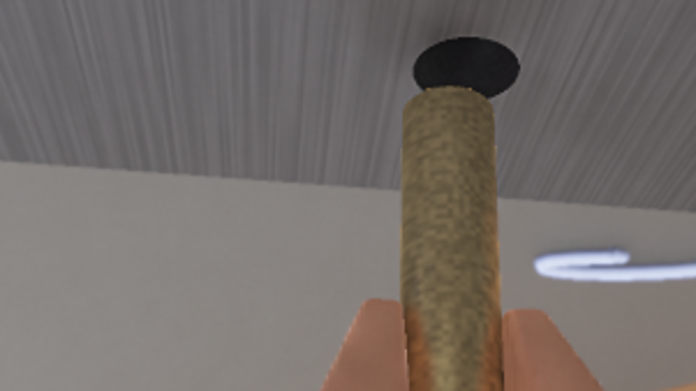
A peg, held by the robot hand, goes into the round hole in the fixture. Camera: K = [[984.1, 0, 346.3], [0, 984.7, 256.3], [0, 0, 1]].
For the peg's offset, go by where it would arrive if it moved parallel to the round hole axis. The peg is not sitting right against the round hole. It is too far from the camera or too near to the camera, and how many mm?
Too far from the camera, by 0.8 mm.
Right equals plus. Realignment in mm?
1.6 mm
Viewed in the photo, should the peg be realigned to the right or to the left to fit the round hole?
Right
